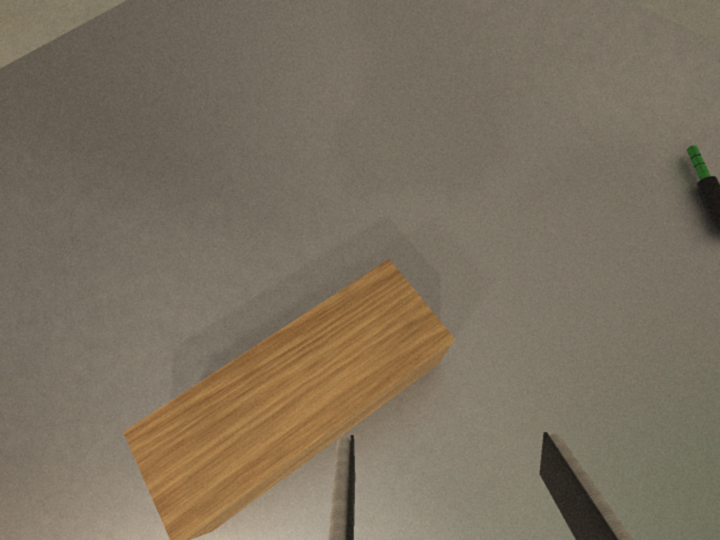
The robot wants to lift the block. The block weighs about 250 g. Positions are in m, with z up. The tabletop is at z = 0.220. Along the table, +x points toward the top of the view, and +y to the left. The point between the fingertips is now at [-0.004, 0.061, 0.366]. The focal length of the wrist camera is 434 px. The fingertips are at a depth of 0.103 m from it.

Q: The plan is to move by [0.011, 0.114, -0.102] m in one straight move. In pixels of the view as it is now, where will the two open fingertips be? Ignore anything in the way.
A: [116, 439] and [210, 437]

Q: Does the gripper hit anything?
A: Yes.

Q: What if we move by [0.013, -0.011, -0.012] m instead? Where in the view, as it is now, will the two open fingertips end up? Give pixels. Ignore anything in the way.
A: [395, 406] and [556, 403]

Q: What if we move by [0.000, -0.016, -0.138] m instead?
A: [392, 465] and [476, 464]

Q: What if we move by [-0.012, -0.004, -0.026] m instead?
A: [369, 505] and [528, 503]

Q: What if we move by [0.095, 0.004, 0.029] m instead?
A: [336, 68] and [500, 63]
